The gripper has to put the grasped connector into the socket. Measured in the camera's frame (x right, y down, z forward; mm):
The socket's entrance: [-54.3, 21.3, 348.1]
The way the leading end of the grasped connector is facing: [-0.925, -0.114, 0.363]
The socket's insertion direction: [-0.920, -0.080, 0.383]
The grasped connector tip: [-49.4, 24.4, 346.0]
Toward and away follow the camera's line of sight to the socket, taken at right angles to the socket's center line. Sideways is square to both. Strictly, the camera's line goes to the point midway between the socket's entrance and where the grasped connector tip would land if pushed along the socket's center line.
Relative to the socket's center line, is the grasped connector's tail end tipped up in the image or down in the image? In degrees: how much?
Down, 2°

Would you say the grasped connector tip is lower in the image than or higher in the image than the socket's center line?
Lower

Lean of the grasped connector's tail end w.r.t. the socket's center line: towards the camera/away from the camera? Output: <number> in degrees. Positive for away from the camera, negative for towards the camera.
+1
